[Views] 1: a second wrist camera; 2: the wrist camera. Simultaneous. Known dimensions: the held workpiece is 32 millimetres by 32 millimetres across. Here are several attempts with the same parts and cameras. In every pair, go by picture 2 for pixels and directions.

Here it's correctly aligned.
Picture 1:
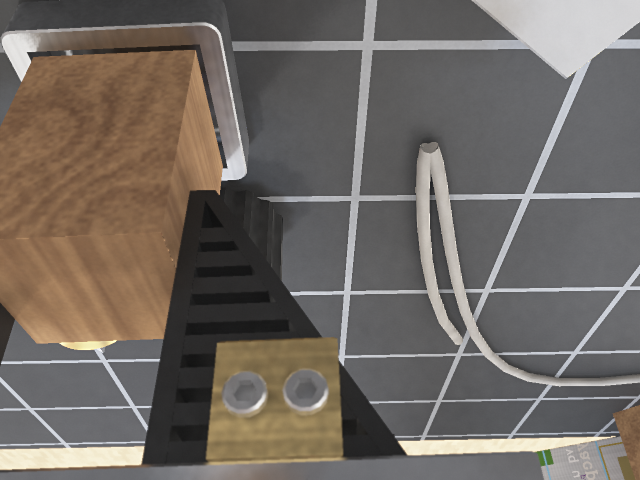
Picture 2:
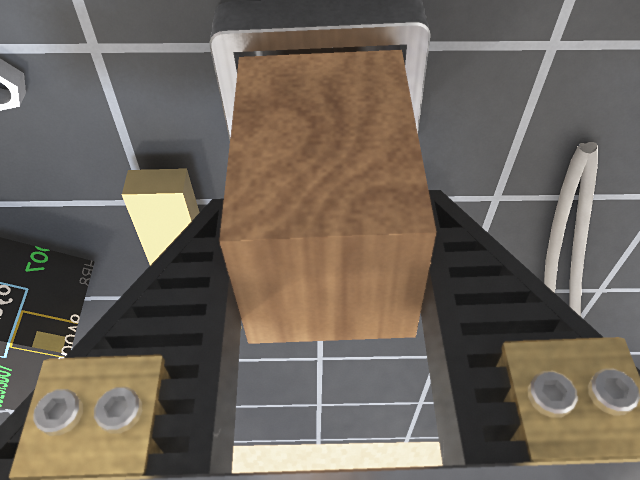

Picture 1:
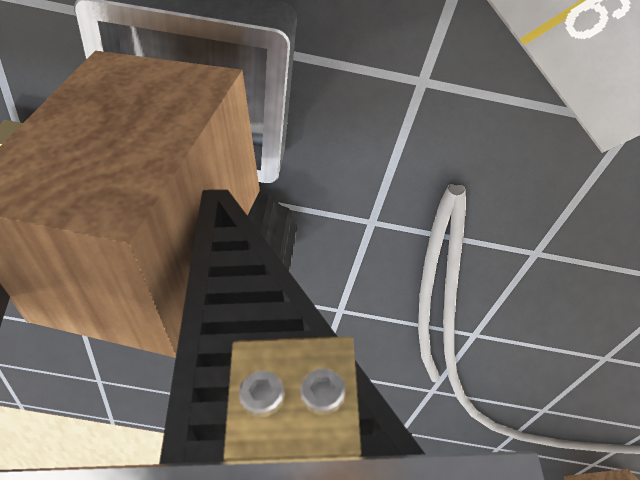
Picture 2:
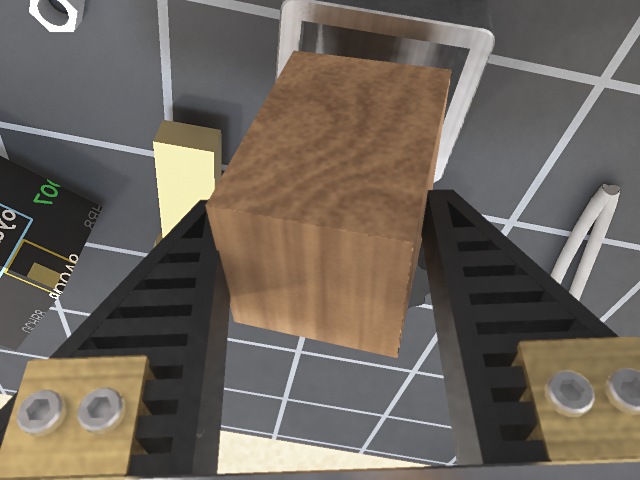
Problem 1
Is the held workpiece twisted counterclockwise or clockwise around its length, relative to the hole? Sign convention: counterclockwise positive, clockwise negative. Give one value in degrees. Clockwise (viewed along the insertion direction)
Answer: 8.7

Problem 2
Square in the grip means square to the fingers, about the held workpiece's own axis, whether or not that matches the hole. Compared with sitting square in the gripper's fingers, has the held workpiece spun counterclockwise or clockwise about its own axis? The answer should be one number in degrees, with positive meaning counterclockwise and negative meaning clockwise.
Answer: -0.6
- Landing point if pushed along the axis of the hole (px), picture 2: x=368, y=111
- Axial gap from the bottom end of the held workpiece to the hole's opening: 4.6 mm

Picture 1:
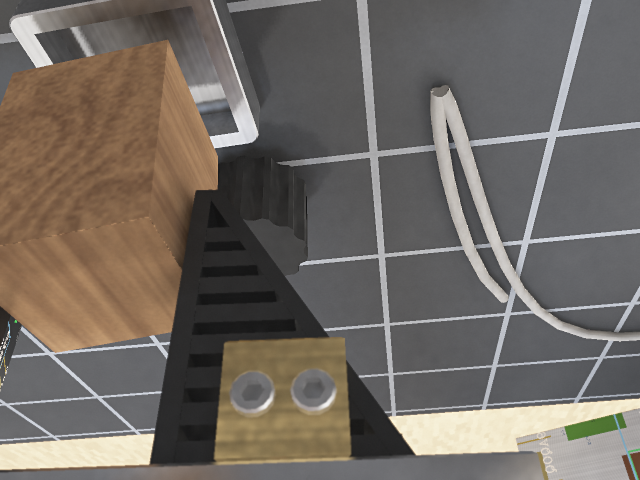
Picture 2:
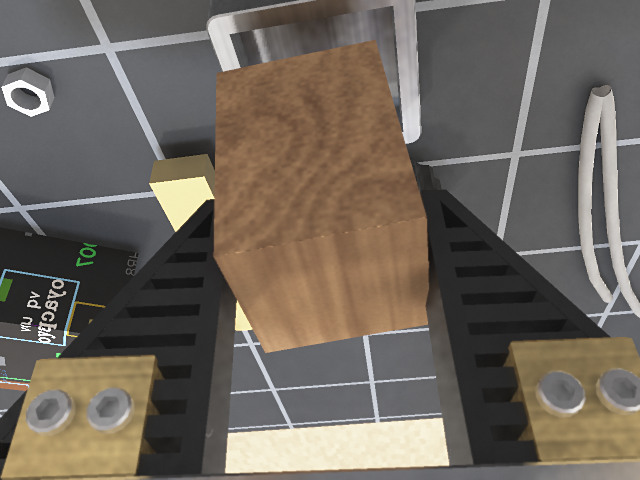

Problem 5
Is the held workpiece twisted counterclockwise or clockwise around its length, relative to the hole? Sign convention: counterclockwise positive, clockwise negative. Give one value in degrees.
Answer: -0.3

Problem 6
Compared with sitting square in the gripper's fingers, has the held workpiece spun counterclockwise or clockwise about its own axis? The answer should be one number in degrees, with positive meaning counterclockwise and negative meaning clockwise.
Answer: 7.6
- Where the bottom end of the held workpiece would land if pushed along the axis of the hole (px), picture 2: x=309, y=91
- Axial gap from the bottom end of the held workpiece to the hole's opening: 9.1 mm

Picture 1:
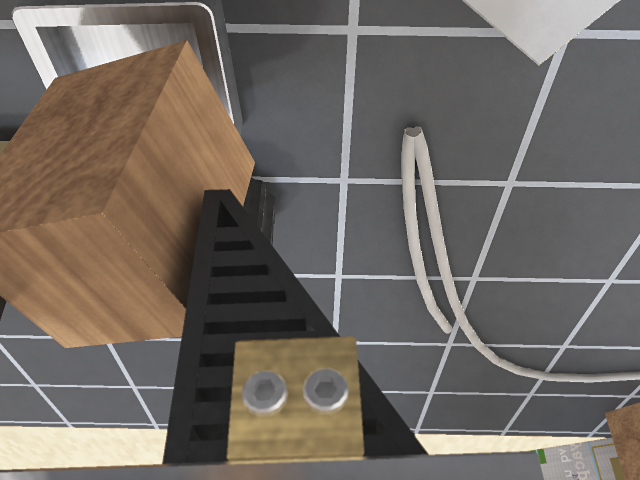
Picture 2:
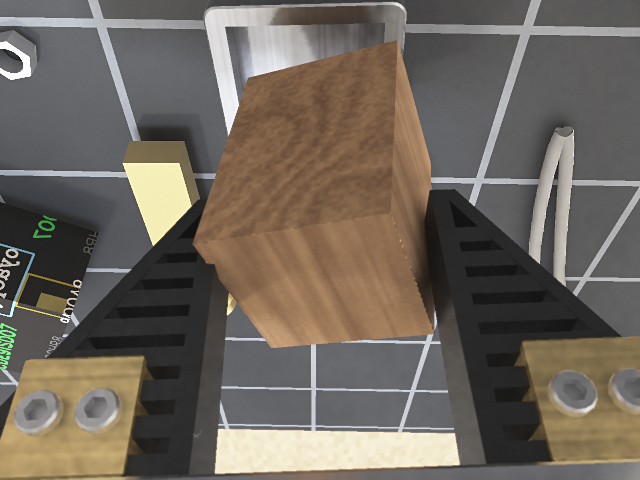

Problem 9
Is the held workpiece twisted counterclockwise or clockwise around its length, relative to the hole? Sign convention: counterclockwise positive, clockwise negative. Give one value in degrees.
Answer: 17.5

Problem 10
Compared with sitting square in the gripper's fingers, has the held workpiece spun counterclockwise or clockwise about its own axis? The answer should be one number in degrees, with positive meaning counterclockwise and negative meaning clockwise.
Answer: 17.3
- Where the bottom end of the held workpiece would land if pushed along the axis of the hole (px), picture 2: x=343, y=87
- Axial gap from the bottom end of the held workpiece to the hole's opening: 12.2 mm

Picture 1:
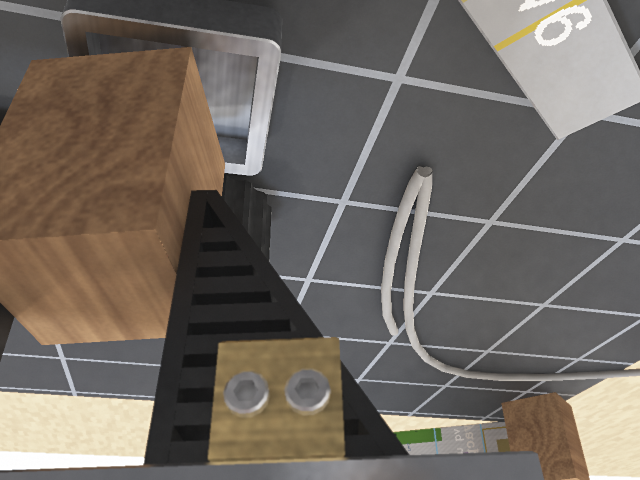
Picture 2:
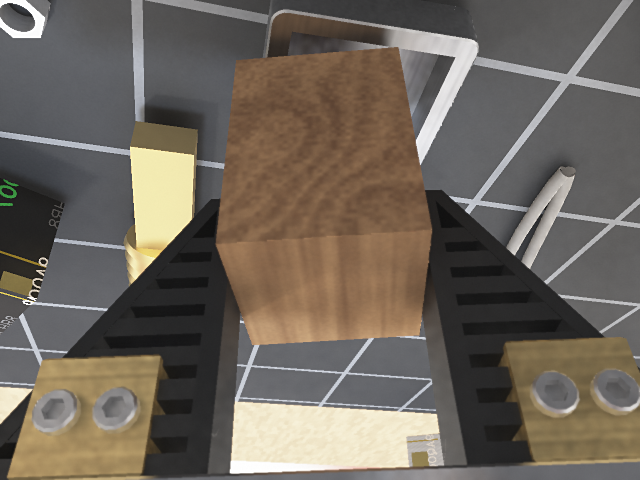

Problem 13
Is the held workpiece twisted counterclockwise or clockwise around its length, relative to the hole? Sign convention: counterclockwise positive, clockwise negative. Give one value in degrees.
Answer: 15.4

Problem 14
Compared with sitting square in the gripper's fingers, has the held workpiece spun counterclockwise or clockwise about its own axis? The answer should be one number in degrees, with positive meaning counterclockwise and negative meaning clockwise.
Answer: 2.5
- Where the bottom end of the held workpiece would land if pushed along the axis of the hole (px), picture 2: x=322, y=102
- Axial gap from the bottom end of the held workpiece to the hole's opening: 4.4 mm

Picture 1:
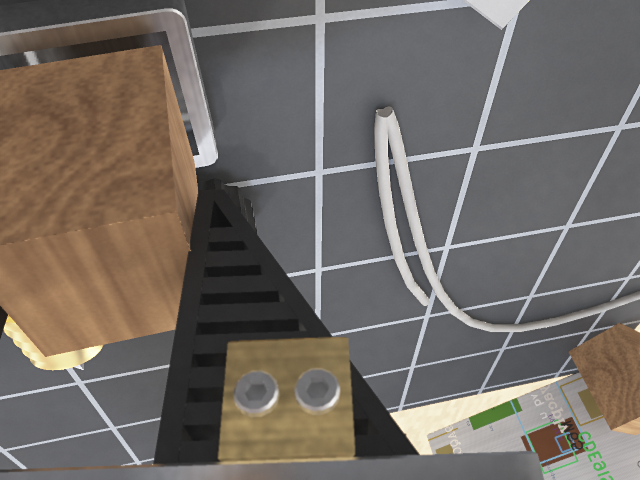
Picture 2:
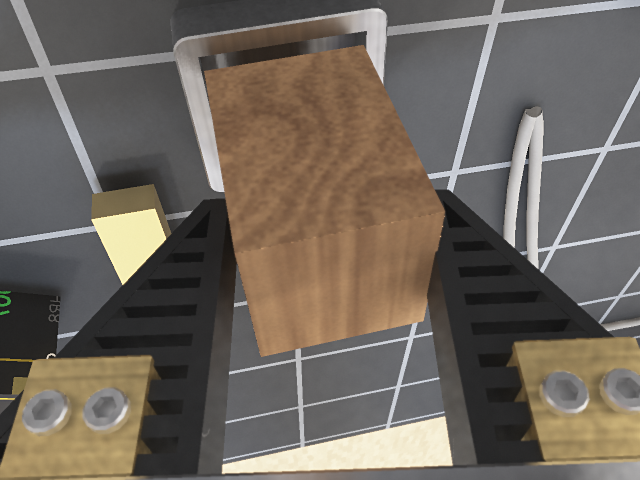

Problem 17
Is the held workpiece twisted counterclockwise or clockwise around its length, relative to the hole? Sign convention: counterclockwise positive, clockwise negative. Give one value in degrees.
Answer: 0.0

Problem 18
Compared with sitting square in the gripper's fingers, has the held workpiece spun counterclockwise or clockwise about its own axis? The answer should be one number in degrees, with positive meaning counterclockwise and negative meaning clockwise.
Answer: 0.1
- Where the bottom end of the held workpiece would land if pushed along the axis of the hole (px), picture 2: x=288, y=113
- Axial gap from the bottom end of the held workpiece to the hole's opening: 2.9 mm
